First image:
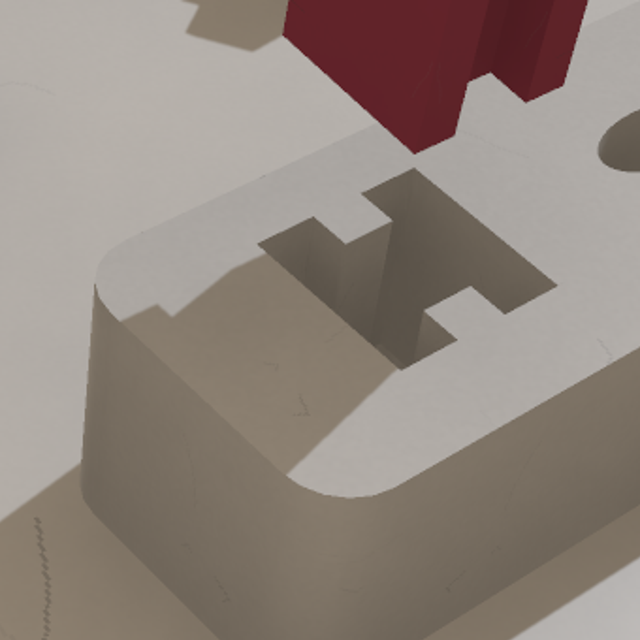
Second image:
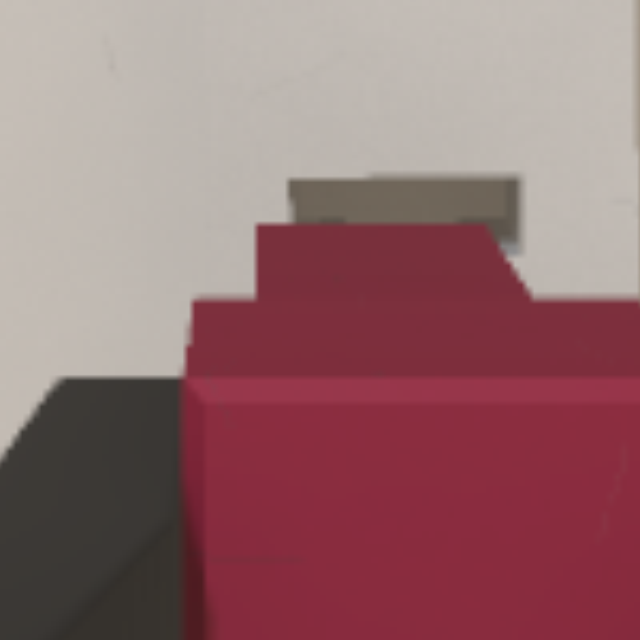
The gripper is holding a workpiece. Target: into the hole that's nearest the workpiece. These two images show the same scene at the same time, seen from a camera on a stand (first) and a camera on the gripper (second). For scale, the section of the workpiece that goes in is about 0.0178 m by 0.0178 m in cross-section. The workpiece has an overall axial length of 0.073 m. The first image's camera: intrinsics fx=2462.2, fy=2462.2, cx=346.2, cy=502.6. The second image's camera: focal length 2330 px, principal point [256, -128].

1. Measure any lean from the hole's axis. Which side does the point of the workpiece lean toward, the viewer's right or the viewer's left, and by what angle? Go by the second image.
The viewer's left, 3°

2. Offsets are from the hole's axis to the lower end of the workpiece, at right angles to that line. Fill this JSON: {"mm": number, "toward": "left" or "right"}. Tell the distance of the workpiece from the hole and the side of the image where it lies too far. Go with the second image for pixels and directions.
{"mm": 3.2, "toward": "left"}

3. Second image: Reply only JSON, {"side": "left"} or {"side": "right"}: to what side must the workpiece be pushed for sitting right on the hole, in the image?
{"side": "right"}
